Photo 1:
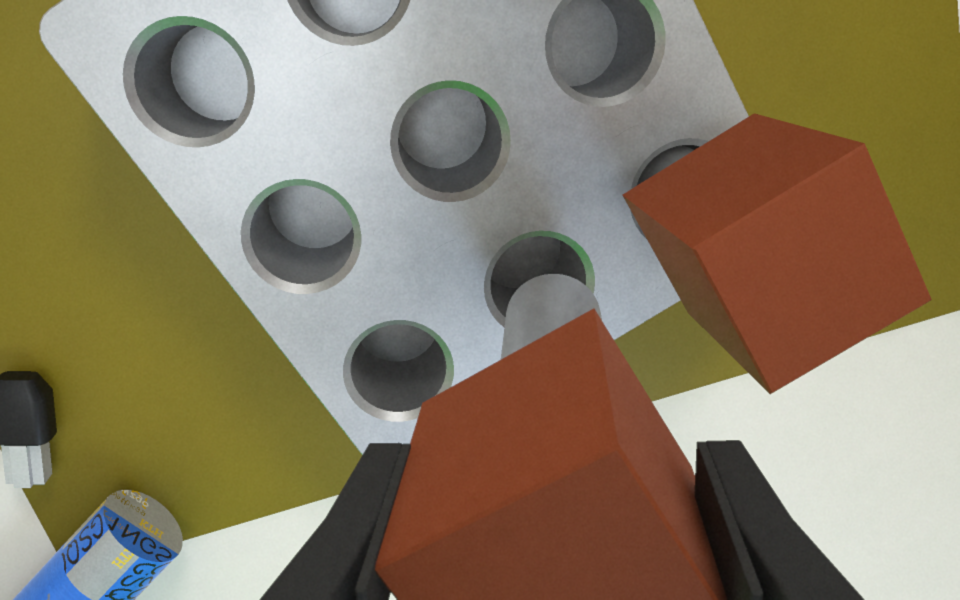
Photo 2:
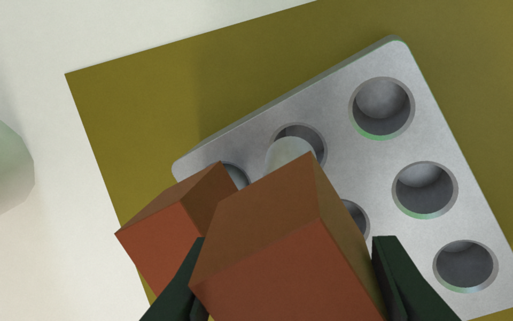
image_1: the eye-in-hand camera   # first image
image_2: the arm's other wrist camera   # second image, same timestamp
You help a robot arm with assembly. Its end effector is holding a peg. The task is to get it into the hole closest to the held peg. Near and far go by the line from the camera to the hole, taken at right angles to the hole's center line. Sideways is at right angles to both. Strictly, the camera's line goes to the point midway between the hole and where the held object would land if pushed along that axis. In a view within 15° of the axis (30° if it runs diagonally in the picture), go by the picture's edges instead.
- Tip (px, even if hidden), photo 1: [553, 316]
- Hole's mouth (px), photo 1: [539, 285]
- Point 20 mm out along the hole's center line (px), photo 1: [553, 310]
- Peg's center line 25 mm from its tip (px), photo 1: [554, 355]
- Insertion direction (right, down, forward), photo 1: [-0.11, -0.32, 0.94]
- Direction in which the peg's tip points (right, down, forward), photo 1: [0.07, -0.32, 0.94]
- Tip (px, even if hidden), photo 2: [290, 159]
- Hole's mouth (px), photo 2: [297, 151]
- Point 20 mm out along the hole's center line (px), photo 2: [290, 164]
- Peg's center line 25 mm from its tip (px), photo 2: [290, 179]
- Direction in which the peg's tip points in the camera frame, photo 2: [0.07, -0.32, 0.94]
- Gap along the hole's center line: 18.8 mm
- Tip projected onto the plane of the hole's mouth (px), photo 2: [297, 147]
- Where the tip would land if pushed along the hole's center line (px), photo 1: [539, 292]

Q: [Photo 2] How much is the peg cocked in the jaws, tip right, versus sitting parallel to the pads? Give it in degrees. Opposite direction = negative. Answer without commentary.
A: 0

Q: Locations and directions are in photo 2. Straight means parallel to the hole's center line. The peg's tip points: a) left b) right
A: a

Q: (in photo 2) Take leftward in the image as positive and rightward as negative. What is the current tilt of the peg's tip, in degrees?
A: 9°

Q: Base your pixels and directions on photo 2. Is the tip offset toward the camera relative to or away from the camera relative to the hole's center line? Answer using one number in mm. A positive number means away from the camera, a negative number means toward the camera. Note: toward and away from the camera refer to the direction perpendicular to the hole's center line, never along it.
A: -1.7

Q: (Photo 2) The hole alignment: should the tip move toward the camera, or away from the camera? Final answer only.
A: Away

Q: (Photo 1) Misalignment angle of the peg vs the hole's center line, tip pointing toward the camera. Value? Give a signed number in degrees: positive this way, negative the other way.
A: -5

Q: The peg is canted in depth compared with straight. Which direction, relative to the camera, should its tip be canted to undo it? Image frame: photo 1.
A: Toward the camera
